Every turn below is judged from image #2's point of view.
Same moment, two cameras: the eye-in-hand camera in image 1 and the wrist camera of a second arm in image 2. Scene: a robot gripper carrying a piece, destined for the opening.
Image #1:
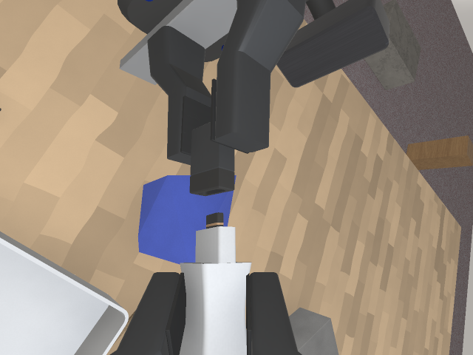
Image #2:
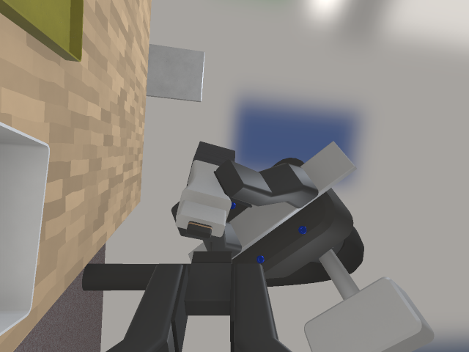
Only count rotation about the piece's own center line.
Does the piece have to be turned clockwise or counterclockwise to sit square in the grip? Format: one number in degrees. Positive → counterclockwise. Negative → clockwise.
-31.1

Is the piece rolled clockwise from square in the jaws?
No
